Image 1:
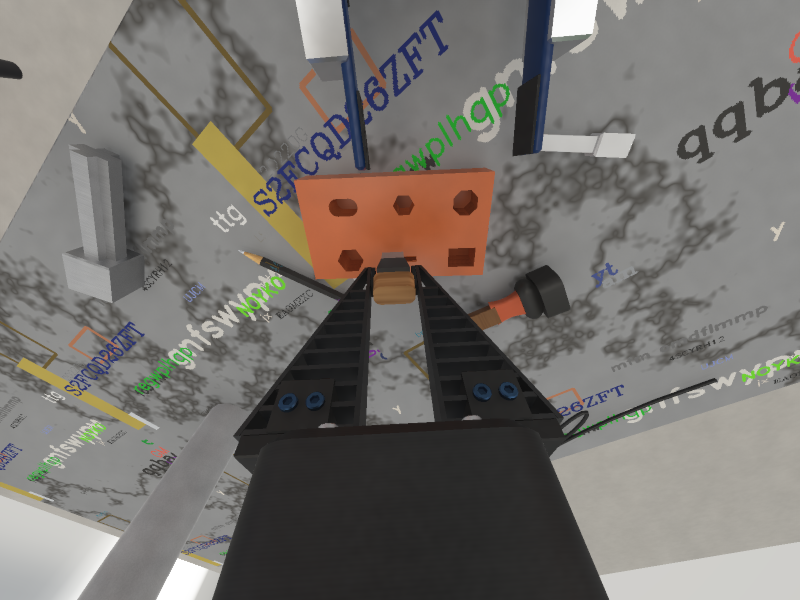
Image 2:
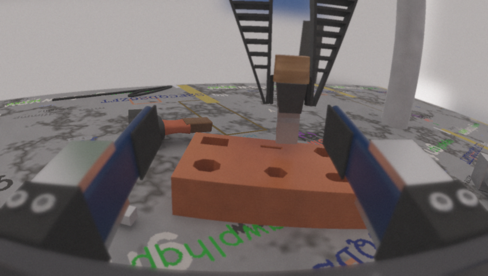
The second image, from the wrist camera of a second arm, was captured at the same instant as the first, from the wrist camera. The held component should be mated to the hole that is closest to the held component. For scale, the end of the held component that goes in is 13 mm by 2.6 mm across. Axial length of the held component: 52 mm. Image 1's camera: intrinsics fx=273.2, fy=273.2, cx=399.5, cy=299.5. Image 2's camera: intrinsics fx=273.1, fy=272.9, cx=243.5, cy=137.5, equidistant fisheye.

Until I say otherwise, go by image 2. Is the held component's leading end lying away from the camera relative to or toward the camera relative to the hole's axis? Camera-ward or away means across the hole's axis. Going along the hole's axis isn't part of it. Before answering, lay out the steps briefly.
Image 2: tip at (286, 143), hole at (271, 147)
Image 1: tip at (392, 254), hole at (405, 259)
Let g be the gap along the axis, d the offset away from image 2's camera, and s the offset to the right in image 2
s ≈ 8.4 mm
In image 2 it looks 3.7 mm out along the axis: 0.93 g + 0.38 d - 0.01 s = 3.7
In image 1 it looks -2.8 mm out along the axis: 0.38 g + 0.92 d - 0.07 s = -2.8
Solving: g = 6.1 mm, d = -4.9 mm
Answer: toward

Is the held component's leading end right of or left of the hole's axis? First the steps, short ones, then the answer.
Tip at (286, 143), hole at (271, 147)
Gap along the axis ≈ 6.0 mm
Pushed straight in, it lands at (284, 152)
Its miss has a component of 13.7 px right
Scale that way ≈ 1.62 px/mm
Offset = 13.7 / 1.62 = 8.5 mm
Answer: right

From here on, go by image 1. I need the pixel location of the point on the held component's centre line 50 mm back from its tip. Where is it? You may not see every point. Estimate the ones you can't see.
(394, 293)

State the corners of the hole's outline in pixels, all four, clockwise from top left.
(395, 257), (415, 256), (415, 260), (395, 261)

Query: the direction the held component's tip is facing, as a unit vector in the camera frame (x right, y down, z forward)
[-0.04, -0.50, 0.86]

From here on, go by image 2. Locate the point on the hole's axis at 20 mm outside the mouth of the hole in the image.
(276, 116)

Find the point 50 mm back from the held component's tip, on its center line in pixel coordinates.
(292, 58)

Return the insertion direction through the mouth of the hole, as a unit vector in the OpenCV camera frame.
[-0.10, 0.93, 0.36]

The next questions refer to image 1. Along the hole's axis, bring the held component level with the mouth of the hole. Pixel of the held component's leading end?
(393, 250)
